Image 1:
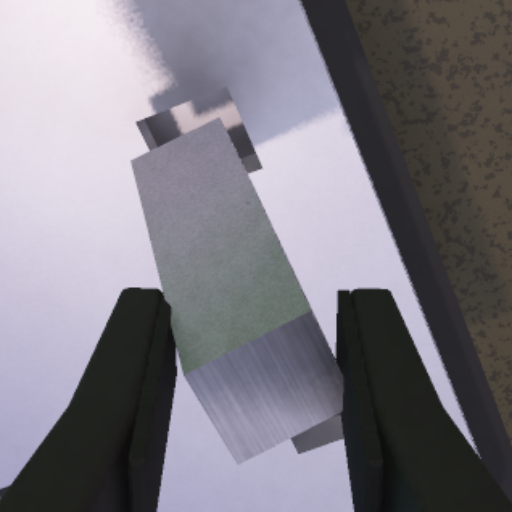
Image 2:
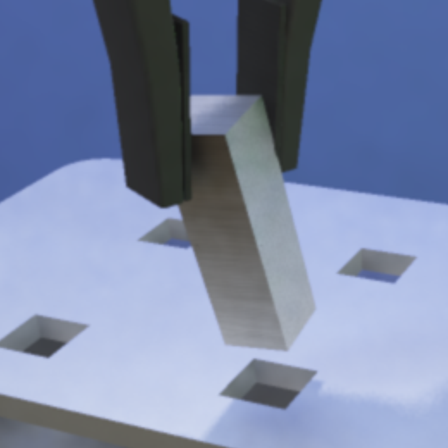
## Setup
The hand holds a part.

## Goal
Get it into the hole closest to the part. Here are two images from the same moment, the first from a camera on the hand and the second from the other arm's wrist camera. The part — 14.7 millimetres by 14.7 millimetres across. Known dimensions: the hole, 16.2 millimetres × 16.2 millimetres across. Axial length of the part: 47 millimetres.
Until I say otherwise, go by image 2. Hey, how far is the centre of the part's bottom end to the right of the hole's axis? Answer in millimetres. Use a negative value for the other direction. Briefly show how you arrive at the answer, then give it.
Tip at (271, 326), hole at (268, 383)
Gap along the axis ≈ 14.3 mm
Pushed straight in, it lands at (277, 384)
Its miss has a component of 8.0 px to the right
Scale that way ≈ 4.64 px/mm
Offset = 8.0 / 4.64 = 1.7 mm
Final answer: 1.7
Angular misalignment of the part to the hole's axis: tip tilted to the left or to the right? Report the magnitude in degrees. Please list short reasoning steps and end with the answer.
Tip at (271, 326)
30 mm back along its center line: (233, 199)
If it were straight, that would be at (257, 189)
The difference has a component of 24.6 px to the left
At about 5.28 px/mm, that's 24.6 / 5.28 = 4.7 mm
Its rear end leans asin(4.7 / 30) = 9° that way, so its tip points to the right
Final answer: Right, 9°
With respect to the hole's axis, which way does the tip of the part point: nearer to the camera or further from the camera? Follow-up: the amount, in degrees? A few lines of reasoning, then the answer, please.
If it were straight, the part would be seen about 61° from end-on
It's seen about 56° from end-on
Its rear end leans 61 - 56 = 5° nearer to the camera, so its tip points further from the camera
Final answer: Further, 5°
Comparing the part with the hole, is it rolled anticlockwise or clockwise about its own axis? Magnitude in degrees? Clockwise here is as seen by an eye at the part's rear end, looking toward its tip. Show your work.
Across its tip, its midline runs from (240, 323) to (302, 329)
Matched to the hole, that would run from (240, 323) to (302, 330)
So it's rolled about 1° anticlockwise
Final answer: Anticlockwise, 1°
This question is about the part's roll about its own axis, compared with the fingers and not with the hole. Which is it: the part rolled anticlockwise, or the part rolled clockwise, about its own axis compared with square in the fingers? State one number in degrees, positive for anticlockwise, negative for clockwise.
23
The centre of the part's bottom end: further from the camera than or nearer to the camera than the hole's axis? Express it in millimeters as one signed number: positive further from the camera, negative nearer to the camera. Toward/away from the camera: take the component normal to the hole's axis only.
-1.0
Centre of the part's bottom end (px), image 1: (195, 176)
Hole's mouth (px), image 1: (200, 145)
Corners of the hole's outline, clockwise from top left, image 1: (135, 122), (226, 86), (263, 168), (174, 201)
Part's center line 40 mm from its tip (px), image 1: (257, 346)
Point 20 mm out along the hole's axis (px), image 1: (200, 205)
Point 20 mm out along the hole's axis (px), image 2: (259, 300)
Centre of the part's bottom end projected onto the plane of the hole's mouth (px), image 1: (195, 135)
